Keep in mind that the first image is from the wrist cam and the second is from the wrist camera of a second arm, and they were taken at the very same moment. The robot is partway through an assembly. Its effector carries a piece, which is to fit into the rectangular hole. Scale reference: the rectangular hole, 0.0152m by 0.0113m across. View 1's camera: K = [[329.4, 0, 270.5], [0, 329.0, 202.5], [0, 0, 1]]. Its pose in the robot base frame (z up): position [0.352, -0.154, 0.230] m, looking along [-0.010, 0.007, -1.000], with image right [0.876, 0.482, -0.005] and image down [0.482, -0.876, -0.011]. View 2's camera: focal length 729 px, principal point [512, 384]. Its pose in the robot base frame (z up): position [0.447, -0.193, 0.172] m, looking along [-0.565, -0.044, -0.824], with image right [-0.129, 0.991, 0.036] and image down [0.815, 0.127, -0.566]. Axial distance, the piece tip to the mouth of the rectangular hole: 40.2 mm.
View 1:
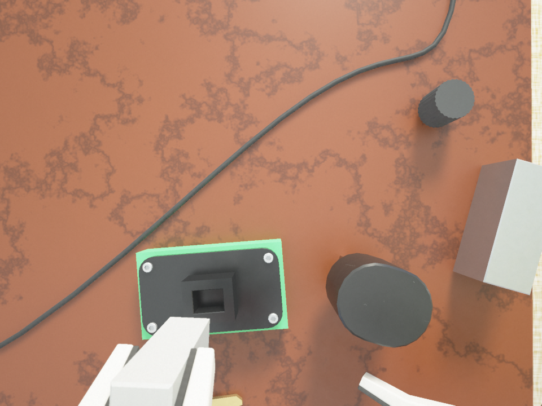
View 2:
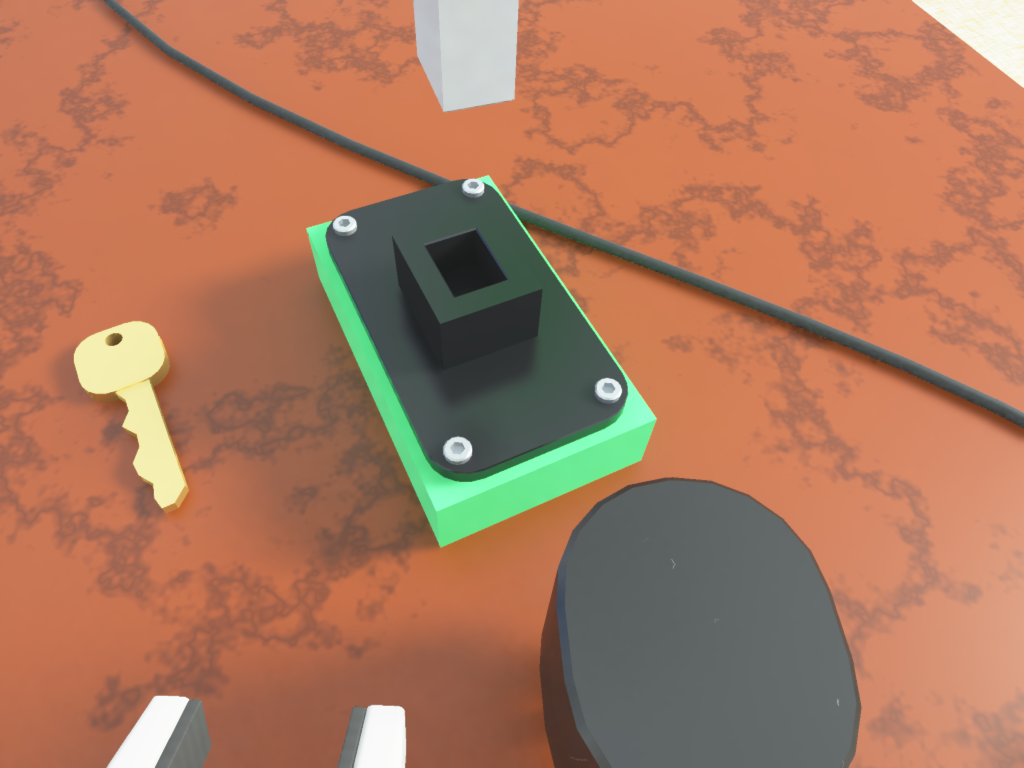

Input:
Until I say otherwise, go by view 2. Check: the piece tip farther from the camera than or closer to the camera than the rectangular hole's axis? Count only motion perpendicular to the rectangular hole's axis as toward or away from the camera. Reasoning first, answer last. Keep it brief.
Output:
View 2: tip at [464, 81], rectangular hole at [465, 261]
View 1: tip at [189, 331], rectangular hole at [208, 301]
Let g be the gap along the axis, d the offset away from view 2's camera, and s the offset to the right in view 2
s ≈ 0.5 mm
In view 2 it looks 27.2 mm out along the axis: 0.69 g + 0.72 d = 27.2
In view 1 it looks 0.7 mm across the axis (right is positive): -0.96 d - 0.27 s = 0.7
Solving: g = 40.3 mm, d = -0.9 mm
=> closer
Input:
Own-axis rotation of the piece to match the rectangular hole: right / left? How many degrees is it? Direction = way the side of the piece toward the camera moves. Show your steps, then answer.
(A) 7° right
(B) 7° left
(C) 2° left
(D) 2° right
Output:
Across its tip, its midline runs from [435, 86] to [493, 76]
Matched to the rectangular hole, that would run from [436, 88] to [492, 74]
So it's rolled about 7° left
=> A
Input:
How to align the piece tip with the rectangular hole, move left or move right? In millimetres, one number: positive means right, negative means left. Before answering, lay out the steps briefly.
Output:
Tip at [464, 81], rectangular hole at [465, 261]
Gap along the axis ≈ 40.2 mm
Pushed straight in, it lands at [468, 264]
Its miss has a component of 2.7 px right
Scale that way ≈ 5.03 px/mm
Offset = 2.7 / 5.03 = 0.5 mm
=> -0.5
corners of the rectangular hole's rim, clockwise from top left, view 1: [192, 291], [222, 288], [224, 311], [193, 313]
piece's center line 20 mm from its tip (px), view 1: [174, 355]
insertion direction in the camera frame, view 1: [0.01, 0.01, 1.00]
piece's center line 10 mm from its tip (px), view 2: [463, 17]
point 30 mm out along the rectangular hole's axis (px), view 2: [462, 133]
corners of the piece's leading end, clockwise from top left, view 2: [423, 62], [480, 52], [507, 101], [447, 112]
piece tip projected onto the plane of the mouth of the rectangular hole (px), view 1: [210, 301]
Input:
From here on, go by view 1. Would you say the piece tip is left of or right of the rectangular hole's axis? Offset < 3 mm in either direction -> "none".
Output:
none
